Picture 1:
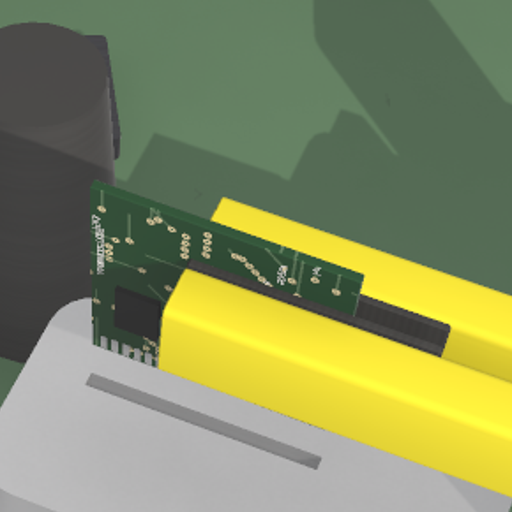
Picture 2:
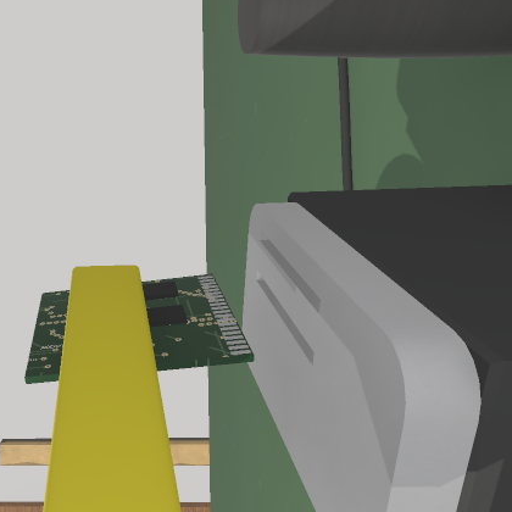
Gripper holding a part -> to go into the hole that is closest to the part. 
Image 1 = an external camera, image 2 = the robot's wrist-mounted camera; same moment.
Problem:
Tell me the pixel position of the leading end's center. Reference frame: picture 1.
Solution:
(209, 383)
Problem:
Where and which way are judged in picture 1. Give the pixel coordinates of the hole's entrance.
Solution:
(202, 420)
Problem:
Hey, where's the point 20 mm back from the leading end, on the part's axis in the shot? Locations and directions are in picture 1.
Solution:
(216, 318)
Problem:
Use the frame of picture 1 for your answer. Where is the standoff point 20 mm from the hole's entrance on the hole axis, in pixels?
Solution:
(212, 350)
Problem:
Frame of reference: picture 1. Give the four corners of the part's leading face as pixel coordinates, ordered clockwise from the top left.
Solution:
(97, 337), (327, 422), (324, 430), (93, 345)
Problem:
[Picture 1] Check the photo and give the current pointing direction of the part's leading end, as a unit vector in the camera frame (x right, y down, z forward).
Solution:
[-0.02, 0.45, 0.90]
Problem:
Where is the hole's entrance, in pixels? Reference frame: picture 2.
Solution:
(280, 310)
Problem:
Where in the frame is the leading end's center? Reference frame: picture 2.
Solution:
(230, 311)
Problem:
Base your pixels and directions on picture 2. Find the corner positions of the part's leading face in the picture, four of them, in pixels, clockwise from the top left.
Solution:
(213, 273), (253, 353), (254, 361), (213, 279)
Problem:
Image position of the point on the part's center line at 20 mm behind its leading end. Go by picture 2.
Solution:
(138, 321)
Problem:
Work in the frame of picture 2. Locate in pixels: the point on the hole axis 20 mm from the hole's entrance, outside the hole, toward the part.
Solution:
(187, 312)
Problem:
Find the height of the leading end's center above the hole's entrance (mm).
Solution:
10.8 mm
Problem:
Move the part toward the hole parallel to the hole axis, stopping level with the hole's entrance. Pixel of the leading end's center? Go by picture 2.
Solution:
(281, 310)
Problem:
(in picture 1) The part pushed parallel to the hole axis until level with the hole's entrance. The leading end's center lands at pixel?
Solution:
(204, 420)
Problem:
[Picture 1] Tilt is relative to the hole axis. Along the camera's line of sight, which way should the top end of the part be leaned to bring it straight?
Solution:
Away from the camera
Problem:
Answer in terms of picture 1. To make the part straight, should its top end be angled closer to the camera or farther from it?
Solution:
It should be angled farther from the camera.
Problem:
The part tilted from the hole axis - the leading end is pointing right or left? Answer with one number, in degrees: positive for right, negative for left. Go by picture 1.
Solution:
1
